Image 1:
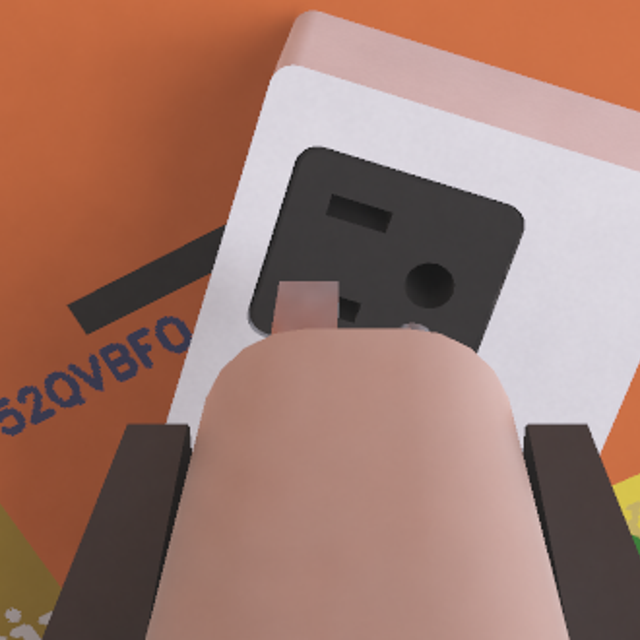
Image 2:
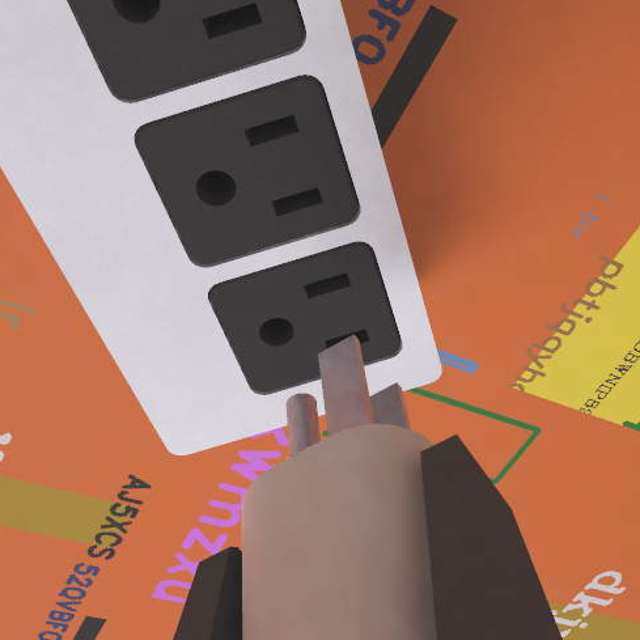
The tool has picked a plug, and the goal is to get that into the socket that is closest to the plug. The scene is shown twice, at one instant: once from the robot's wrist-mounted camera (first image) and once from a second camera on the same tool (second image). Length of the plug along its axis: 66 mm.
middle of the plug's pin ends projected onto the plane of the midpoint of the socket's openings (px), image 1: (363, 270)
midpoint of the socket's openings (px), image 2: (309, 322)
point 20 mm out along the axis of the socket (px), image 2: (320, 402)
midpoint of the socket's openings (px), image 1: (383, 271)
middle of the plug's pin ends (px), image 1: (357, 341)
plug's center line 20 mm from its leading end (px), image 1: (357, 440)
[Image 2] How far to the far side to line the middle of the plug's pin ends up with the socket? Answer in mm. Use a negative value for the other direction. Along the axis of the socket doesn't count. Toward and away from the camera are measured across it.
+1.0
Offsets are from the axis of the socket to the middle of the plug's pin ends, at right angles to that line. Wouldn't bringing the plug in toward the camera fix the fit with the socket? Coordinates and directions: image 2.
No
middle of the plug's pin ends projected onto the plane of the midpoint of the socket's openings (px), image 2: (321, 316)
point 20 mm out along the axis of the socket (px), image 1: (379, 354)
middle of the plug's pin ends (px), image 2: (332, 384)
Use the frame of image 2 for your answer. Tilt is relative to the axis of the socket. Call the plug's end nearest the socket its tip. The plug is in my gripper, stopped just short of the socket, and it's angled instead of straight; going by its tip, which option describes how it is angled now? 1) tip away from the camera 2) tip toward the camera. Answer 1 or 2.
2
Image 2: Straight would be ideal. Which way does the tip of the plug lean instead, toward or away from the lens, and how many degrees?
Toward the lens, 4°
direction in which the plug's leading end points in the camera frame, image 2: [-0.12, -0.59, 0.80]
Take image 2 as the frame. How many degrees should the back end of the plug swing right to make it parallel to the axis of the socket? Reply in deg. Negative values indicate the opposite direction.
+1
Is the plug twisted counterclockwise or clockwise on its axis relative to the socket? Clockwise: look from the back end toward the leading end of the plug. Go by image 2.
counterclockwise
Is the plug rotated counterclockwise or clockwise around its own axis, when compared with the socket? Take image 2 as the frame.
counterclockwise
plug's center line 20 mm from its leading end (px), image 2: (347, 492)
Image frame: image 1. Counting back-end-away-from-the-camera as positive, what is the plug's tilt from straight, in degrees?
-3 degrees
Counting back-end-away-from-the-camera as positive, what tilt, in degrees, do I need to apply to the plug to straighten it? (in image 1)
3 degrees
